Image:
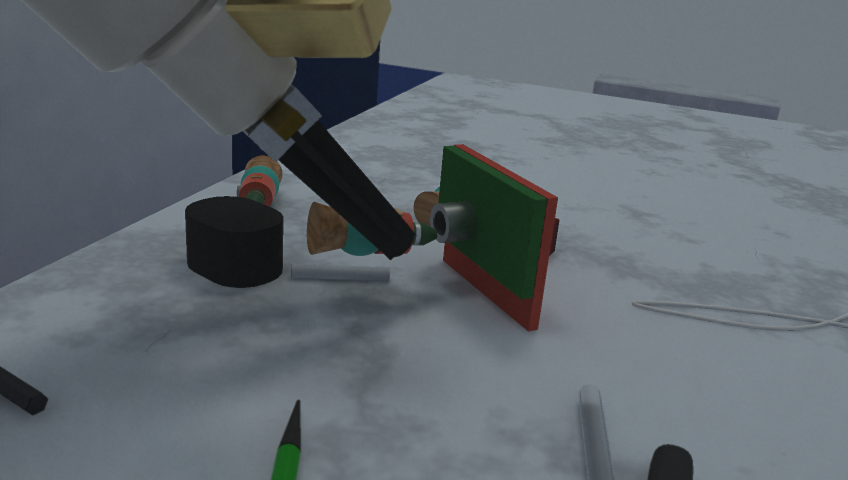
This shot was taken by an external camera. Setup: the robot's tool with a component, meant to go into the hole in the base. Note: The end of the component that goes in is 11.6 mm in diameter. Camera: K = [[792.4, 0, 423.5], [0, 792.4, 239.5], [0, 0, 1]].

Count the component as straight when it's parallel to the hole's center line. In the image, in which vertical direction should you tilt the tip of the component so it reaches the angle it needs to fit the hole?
Up
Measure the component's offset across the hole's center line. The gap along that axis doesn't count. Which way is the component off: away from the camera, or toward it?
toward
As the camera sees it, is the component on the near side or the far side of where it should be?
the near side
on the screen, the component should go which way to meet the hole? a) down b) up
b
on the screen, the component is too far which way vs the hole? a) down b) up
a
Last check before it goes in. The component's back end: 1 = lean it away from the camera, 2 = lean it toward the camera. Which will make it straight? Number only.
2
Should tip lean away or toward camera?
away
